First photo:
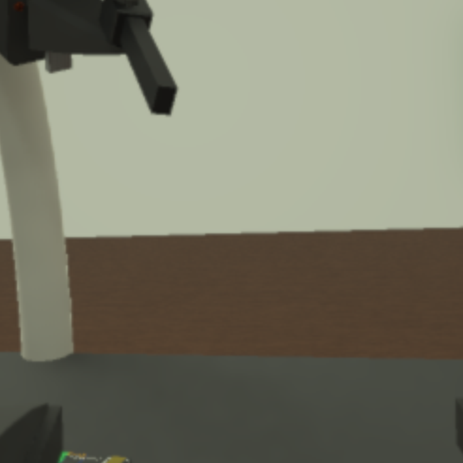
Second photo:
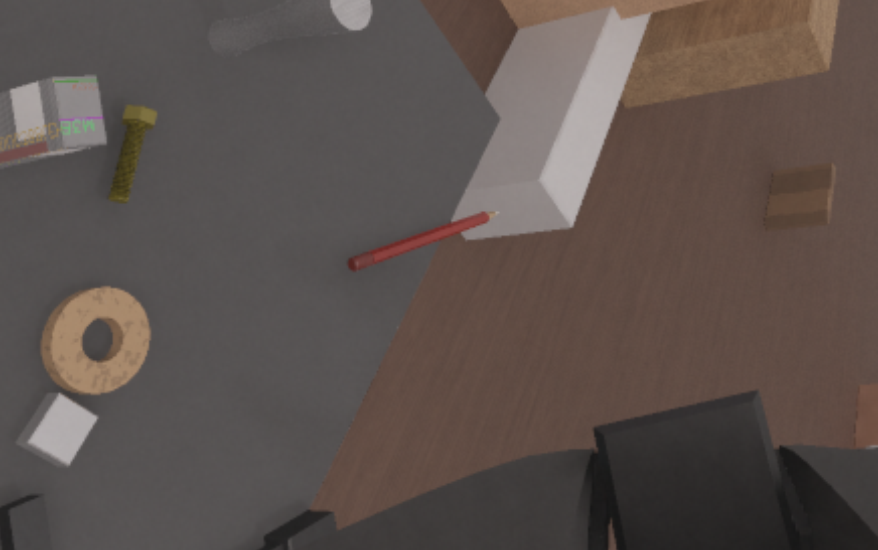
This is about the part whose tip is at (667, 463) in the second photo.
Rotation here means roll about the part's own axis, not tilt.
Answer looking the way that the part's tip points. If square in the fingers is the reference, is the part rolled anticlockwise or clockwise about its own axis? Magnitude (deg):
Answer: 11° anticlockwise
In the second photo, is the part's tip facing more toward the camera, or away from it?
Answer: Away
